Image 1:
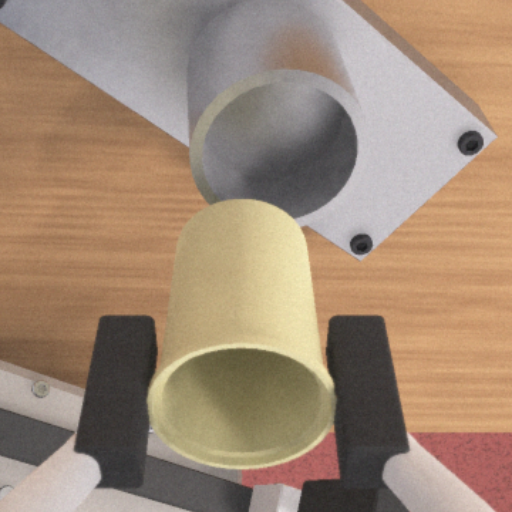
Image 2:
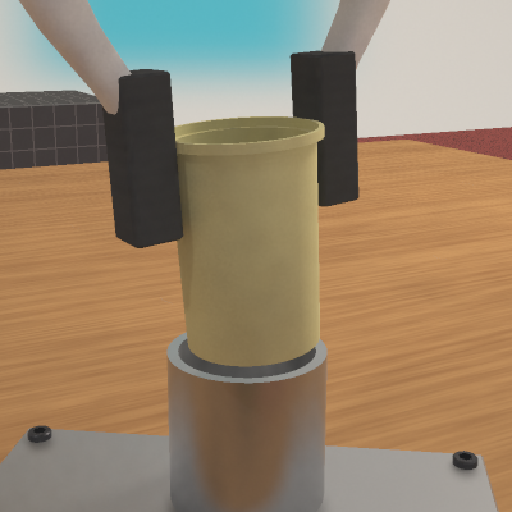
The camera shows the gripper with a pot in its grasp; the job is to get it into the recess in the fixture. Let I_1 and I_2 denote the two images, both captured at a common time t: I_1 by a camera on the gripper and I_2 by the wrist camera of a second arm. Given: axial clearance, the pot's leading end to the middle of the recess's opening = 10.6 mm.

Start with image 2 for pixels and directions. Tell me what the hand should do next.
Swing the pot's rear end 3° right and 2° away from the camera, pivoting on its tip. Move the pot 19 mm away from the camera. Then guide it straight in.
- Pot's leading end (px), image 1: (241, 254)
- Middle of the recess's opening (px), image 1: (280, 156)
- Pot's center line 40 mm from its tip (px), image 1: (241, 390)
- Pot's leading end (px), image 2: (253, 337)
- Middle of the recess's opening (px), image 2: (247, 349)
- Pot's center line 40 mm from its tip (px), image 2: (242, 153)
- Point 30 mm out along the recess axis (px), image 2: (247, 227)
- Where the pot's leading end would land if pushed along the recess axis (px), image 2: (253, 383)
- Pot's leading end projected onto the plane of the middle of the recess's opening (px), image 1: (238, 225)
